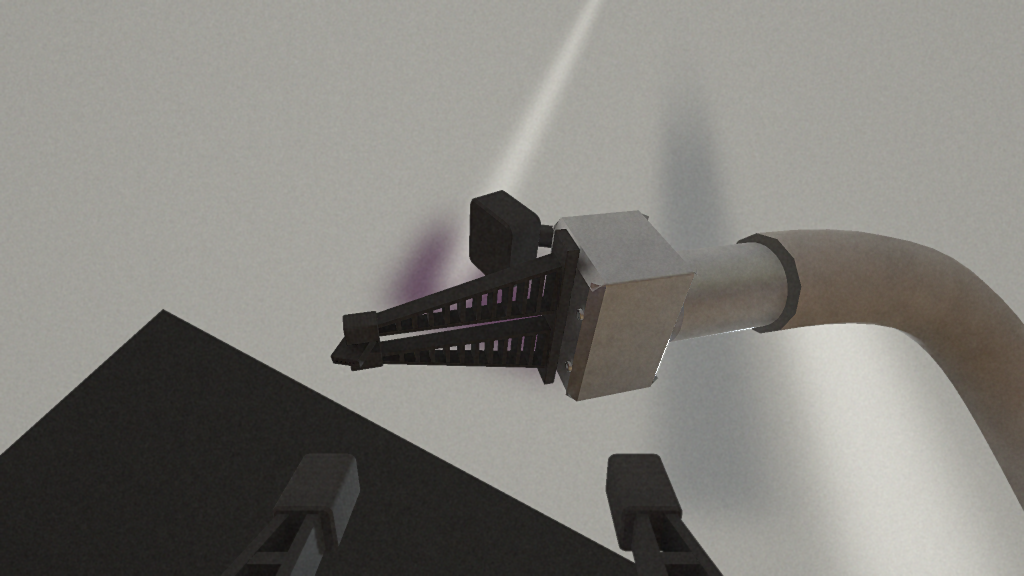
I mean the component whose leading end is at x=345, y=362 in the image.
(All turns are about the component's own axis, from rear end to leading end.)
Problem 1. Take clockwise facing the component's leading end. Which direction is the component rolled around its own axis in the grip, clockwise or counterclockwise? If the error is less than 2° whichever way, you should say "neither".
Counterclockwise
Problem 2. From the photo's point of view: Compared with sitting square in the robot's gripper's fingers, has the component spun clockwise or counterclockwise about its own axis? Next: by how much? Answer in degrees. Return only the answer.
Counterclockwise, 8°
